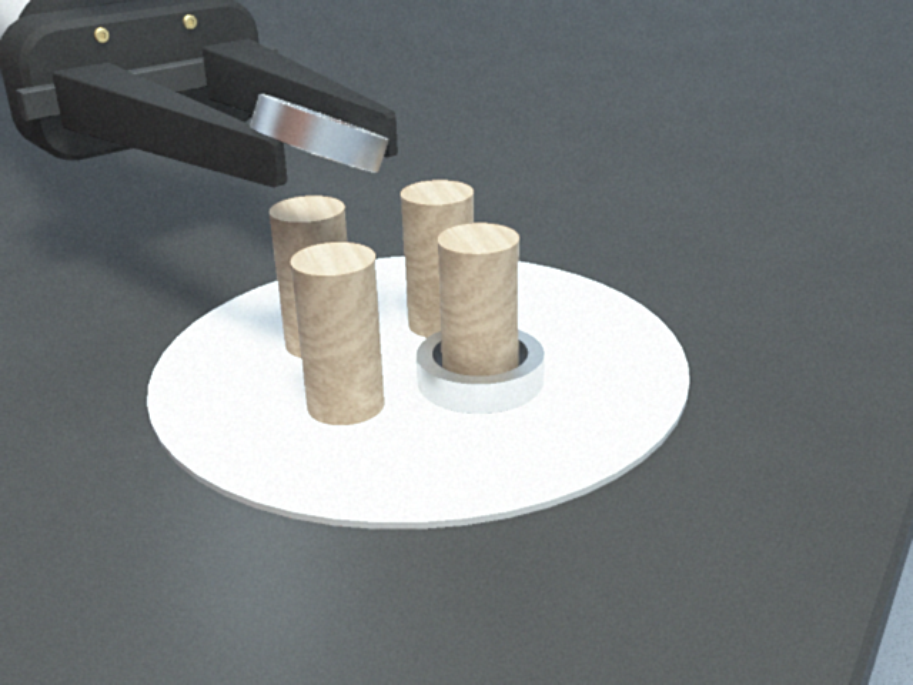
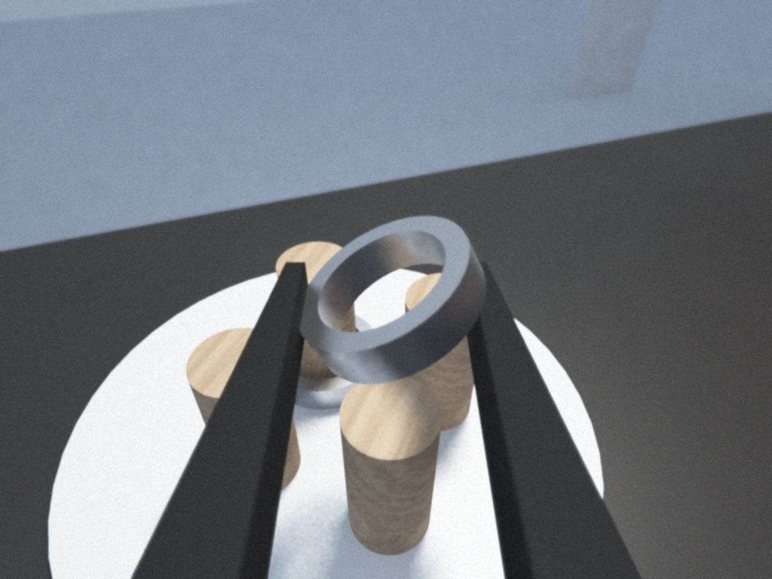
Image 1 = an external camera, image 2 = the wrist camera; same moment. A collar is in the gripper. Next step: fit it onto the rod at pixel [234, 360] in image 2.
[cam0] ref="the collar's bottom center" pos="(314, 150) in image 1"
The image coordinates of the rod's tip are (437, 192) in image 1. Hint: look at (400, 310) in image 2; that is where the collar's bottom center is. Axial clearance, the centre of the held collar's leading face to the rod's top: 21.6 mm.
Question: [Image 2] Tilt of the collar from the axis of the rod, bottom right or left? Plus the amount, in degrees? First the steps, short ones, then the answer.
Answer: Bottom at (400, 310)
10 mm back along its center line: (379, 277)
If it were straight, that would be at (401, 274)
The difference has a component of 20.7 px left
At about 4.83 px/mm, that's 20.7 / 4.83 = 4.3 mm
Its top leans asin(4.3 / 10) = 25° that way, so its bottom points right
Final answer: Right, 25°
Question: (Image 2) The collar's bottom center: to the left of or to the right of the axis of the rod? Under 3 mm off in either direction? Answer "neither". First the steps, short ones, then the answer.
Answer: Bottom at (400, 310), rod at (234, 360)
Gap along the axis ≈ 21.6 mm
Pushed straight on, it lands at (398, 375)
Its miss has a component of 161.1 px right
Scale that way ≈ 4.11 px/mm
Offset = 161.1 / 4.11 = 39.2 mm
Final answer: Right
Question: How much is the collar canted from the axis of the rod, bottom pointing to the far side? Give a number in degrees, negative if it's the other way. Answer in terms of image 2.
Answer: -7
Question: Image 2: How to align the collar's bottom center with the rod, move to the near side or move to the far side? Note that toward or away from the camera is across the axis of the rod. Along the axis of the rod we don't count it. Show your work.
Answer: Image 2: bottom at (400, 310), rod at (234, 360)
Image 1: bottom at (314, 150), rod at (437, 192)
Let g be the gap along the axis, d the offset away from image 2's camera, and s the offset to the right in image 2
s ≈ 39.2 mm
In image 2 it looks 0.1 mm out along the axis: 0.69 g + 0.71 d - 0.15 s = 0.1
In image 1 it looks 13.4 mm out along the axis: 0.94 g - 0.21 d - 0.25 s = 13.4
Solving: g = 21.8 mm, d = -12.8 mm
Final answer: Far side
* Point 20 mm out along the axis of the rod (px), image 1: (434, 131)
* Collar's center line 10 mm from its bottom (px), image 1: (325, 117)
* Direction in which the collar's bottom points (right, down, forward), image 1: [-0.33, 0.92, 0.19]
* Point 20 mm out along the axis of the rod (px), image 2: (217, 301)
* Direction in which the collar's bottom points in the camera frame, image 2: [0.44, 0.69, 0.57]
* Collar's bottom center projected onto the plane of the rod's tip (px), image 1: (321, 219)
